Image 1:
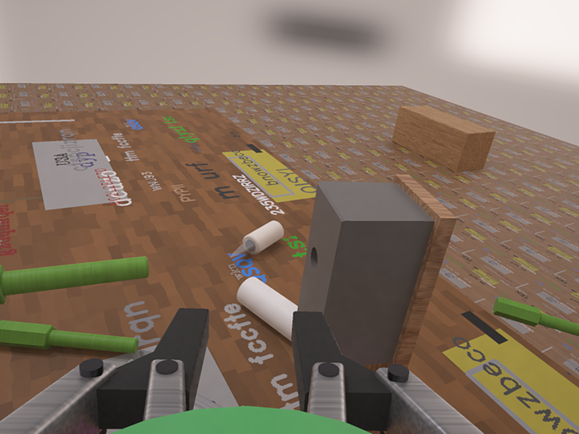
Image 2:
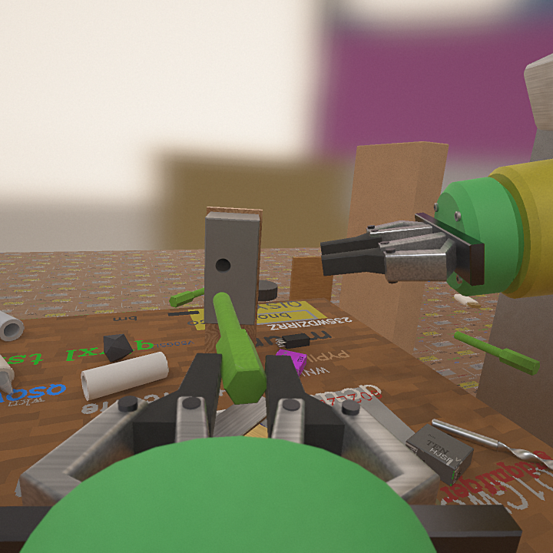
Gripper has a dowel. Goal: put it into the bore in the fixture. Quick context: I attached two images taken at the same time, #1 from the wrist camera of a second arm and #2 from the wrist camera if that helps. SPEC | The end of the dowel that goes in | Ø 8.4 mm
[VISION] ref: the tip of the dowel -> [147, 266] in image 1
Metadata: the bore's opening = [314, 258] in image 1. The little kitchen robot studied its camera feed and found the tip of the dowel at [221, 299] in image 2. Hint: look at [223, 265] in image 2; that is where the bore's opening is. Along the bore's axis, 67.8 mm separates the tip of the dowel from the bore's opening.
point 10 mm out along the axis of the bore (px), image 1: [291, 258]
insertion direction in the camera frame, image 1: [0.97, 0.00, 0.24]
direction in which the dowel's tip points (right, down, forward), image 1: [0.92, -0.08, 0.37]
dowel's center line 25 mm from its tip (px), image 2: [227, 319]
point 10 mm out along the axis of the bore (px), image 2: [222, 269]
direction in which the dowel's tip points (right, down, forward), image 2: [-0.24, -0.28, 0.93]
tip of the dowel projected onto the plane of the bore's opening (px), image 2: [228, 266]
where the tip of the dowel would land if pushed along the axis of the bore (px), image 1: [316, 263]
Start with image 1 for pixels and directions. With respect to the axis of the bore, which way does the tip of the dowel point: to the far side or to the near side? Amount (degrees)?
8 degrees to the far side
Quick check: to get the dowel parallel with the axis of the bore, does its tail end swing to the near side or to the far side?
far side
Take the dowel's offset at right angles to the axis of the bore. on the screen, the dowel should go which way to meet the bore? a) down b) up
b
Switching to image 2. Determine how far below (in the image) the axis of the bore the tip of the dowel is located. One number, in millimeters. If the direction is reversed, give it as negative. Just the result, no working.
0.2
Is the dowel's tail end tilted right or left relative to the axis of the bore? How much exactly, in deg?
10 degrees right
